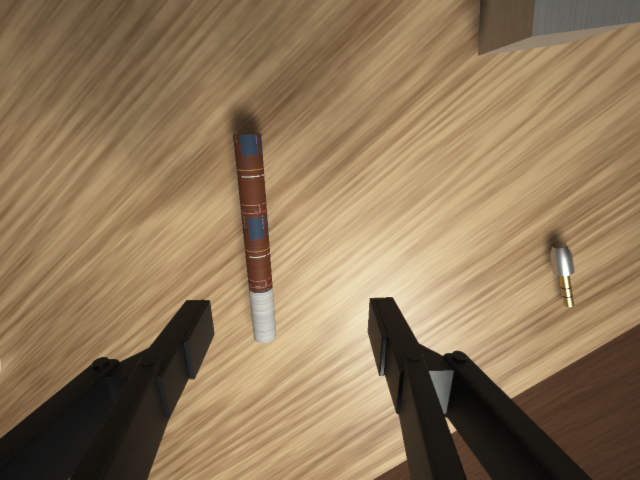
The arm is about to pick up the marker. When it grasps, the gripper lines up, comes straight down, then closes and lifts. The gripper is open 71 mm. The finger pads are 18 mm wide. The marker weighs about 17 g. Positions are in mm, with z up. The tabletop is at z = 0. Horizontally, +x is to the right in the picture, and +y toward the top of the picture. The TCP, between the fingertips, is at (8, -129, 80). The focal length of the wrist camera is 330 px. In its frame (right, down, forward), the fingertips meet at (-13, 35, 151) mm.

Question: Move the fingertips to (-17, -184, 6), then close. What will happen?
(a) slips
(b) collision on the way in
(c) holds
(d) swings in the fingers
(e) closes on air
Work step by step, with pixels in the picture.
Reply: Open fingertips: (215, 324) and (313, 322)
Their height above the table: 6 mm
Way in: clear.
The fingers overlap it by 10 mm from their tips.
Width at the pads: 15 mm
Once gripped, the pads press on it head-on.
Weight: about 17 g
Center of mass: (257, 247), 62 mm horizontally from the middle of where it's gripped
The pads can hold that.
Answer: c
